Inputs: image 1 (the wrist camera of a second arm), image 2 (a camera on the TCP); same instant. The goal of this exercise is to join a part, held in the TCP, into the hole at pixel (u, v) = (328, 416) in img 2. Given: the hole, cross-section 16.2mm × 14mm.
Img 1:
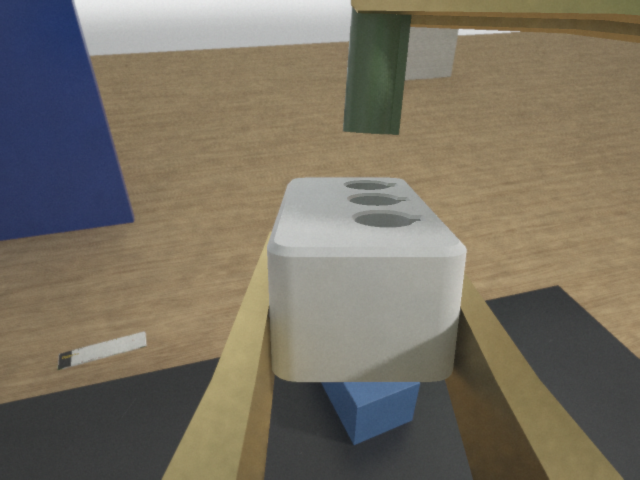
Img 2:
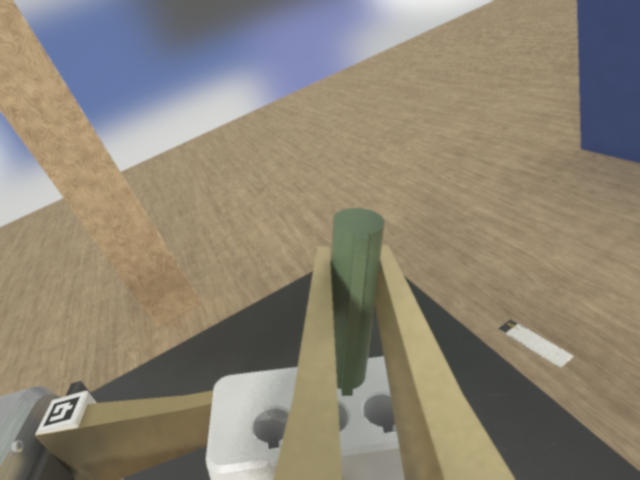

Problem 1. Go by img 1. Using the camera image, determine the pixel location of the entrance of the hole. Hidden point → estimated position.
(374, 198)
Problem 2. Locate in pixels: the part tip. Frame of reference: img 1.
(366, 132)
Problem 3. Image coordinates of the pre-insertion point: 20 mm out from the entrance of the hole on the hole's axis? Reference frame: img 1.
(377, 126)
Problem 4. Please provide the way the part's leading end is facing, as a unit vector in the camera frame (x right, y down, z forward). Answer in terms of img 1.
[-0.06, 0.96, 0.26]
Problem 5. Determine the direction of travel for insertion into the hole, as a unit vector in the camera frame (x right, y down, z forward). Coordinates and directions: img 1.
[0.00, 0.95, 0.32]
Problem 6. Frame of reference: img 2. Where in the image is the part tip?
(345, 373)
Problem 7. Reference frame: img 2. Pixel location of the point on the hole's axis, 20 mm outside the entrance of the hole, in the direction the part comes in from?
(326, 375)
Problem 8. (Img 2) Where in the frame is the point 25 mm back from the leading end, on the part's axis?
(350, 318)
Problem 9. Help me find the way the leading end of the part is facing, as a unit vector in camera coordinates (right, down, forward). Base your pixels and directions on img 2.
[-0.03, 0.84, 0.54]
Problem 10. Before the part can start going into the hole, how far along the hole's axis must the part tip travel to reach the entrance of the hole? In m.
0.0177 m
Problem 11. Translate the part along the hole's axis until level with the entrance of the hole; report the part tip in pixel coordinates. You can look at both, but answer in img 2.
(346, 408)
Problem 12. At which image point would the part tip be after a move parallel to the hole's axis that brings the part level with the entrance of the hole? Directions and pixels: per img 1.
(364, 193)
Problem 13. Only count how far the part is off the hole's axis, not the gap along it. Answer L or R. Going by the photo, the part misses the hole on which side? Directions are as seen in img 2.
R
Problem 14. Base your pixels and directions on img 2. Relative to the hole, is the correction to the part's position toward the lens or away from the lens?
Toward the lens
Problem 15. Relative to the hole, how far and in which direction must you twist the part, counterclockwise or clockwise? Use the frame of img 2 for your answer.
Twist it 6.7° counterclockwise.
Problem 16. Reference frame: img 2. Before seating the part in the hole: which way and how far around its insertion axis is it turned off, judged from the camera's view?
clockwise 6.7°
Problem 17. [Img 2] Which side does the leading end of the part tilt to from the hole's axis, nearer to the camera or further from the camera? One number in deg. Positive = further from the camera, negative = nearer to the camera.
3.0
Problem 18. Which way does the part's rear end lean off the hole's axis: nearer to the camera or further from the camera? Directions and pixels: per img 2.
Nearer
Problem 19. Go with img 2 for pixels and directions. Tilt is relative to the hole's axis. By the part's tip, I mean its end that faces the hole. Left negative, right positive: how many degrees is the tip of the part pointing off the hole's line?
-4.1°
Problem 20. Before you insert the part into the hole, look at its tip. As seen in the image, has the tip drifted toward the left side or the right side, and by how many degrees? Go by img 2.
The left side, 4.1 degrees
